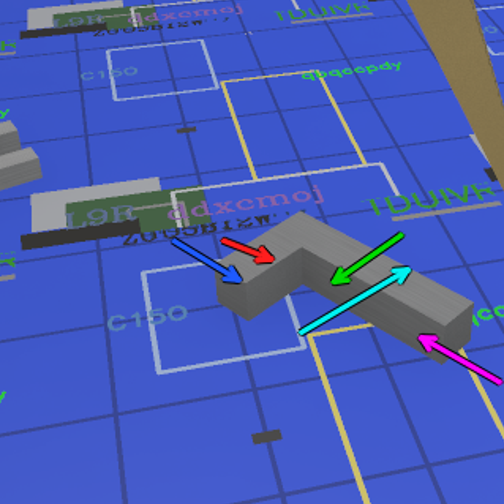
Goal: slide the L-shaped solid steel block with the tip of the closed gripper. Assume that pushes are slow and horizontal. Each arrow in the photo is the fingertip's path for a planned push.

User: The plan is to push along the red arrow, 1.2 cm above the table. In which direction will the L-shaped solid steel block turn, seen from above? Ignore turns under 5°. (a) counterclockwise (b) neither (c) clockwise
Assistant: b
